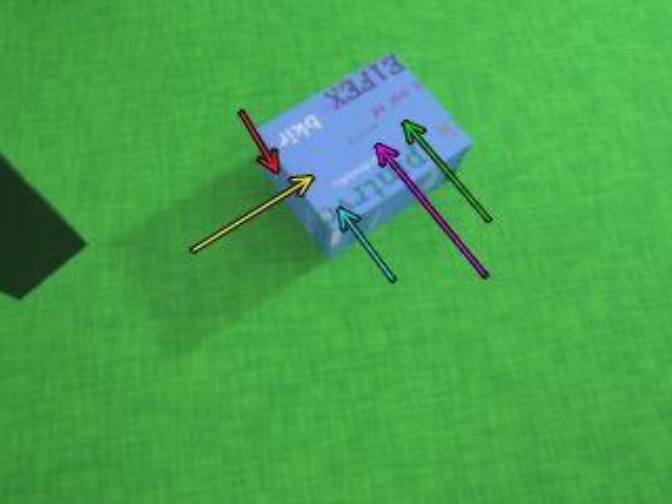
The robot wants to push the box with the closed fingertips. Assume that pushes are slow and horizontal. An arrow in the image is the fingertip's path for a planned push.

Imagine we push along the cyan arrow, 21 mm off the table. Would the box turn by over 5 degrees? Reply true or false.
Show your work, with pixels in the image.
The push goes from (392, 279) to (340, 210).
In the image, it goes mostly up.
The center of mass is at (359, 155). Projected to the push's height, it's at (361, 148).
The push's line passes left of the center of mass.
Pushing up, left of the center of mass, turns it clockwise.
Answer: true
